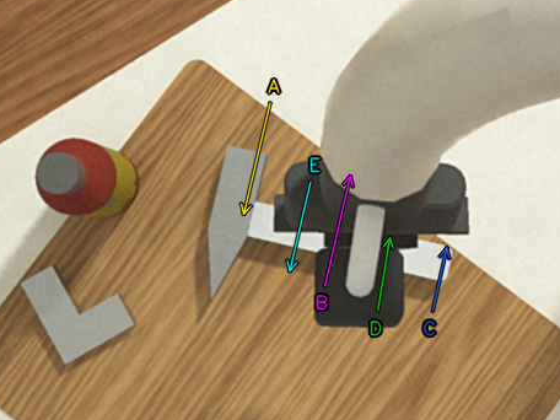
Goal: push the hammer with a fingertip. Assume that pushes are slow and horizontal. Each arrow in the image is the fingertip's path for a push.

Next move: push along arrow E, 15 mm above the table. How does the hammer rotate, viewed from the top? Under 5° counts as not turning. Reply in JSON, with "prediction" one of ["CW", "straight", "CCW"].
{"prediction": "CW"}
